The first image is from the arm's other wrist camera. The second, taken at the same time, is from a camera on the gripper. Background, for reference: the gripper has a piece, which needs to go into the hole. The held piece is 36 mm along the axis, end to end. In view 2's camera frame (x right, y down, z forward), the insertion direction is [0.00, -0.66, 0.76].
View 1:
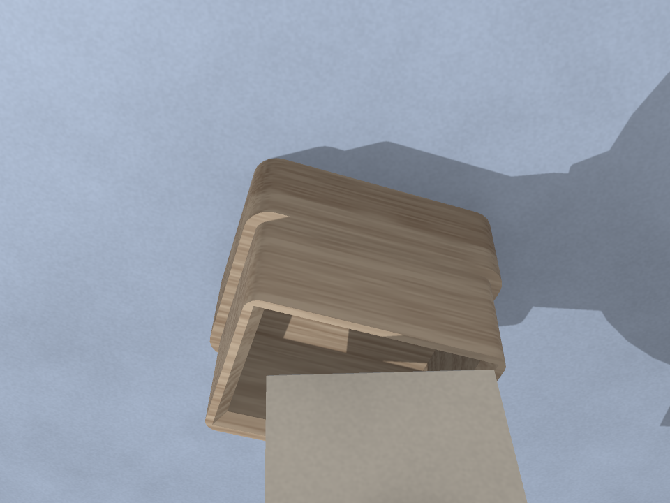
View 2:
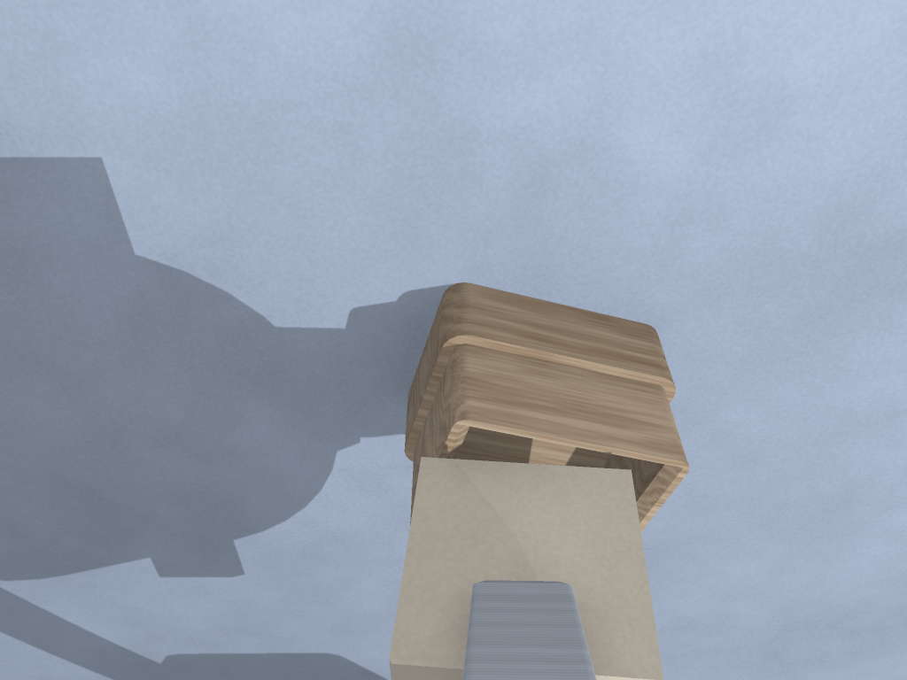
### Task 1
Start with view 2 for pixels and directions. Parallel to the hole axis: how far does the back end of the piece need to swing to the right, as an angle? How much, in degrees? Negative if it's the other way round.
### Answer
+4
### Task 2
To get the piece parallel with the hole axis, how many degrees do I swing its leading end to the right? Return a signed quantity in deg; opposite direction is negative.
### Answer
-4
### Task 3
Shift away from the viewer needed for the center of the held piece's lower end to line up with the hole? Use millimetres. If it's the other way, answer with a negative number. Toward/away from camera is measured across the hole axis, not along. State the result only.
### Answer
+2
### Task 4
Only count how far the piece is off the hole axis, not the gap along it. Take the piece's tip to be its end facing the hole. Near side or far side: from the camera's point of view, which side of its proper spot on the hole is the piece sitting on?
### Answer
Near side
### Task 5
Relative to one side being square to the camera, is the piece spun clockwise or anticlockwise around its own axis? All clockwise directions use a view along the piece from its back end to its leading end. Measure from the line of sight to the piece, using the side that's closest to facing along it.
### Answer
Clockwise
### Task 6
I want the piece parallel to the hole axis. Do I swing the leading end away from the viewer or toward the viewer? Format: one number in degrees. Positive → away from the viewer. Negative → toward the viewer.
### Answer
-4
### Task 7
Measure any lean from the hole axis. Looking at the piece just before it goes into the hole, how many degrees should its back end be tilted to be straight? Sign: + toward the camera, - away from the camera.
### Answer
-4°
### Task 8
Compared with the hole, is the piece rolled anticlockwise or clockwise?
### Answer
Anticlockwise
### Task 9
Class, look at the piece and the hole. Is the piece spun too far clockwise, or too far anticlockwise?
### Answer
anticlockwise
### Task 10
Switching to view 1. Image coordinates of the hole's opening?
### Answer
(348, 396)
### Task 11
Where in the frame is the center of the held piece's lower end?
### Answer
(375, 417)
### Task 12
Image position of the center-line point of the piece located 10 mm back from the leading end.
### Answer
(381, 472)
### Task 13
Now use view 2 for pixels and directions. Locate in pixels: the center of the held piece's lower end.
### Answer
(520, 511)
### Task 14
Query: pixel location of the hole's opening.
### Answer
(543, 500)
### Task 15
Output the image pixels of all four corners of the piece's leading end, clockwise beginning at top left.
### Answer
(423, 457), (628, 469), (608, 561), (426, 548)
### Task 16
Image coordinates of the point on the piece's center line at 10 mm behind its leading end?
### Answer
(520, 558)
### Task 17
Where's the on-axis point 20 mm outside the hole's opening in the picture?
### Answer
(555, 602)
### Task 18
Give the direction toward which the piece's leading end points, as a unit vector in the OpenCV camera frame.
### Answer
[0.08, -0.60, 0.79]
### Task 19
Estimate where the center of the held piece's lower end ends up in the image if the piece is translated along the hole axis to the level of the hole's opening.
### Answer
(519, 496)
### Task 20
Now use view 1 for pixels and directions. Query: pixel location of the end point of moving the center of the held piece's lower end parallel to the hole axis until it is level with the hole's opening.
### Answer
(375, 401)
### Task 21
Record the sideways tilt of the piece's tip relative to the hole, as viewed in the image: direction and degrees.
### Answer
Left, 4°
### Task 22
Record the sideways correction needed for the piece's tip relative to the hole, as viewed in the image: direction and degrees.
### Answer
Right, 4°
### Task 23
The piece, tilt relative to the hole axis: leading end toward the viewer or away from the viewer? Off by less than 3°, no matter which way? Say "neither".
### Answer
Toward
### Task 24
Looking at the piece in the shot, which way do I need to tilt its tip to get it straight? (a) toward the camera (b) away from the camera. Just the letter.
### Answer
b
